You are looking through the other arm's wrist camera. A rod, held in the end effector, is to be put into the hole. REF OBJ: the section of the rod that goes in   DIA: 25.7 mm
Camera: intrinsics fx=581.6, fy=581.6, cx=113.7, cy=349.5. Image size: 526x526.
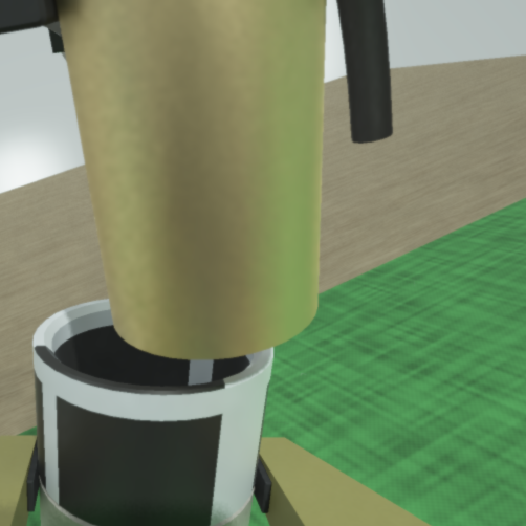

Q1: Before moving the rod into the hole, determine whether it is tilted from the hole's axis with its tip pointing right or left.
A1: right
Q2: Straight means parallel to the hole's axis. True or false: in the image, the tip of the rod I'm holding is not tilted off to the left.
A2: True
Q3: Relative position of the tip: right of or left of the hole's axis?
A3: right
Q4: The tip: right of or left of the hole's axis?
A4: right
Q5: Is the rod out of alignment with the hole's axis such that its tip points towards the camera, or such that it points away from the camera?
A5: away
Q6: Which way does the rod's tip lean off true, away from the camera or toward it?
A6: Away
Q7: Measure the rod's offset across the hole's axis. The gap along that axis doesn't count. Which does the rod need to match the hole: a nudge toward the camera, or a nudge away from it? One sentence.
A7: It needs a nudge away from the camera.
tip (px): (211, 304)
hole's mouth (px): (152, 335)
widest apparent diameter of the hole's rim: 203 px
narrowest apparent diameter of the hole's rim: 80 px
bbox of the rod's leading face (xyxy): [113, 263, 317, 359]
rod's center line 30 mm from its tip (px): (191, 44)
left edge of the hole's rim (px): (53, 328)
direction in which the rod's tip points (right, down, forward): [0.15, 0.84, 0.51]
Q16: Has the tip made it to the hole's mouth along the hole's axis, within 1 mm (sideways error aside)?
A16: no
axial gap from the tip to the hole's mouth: 9.0 mm
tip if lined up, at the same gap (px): (155, 278)
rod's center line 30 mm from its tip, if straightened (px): (236, 40)
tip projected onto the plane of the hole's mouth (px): (205, 367)
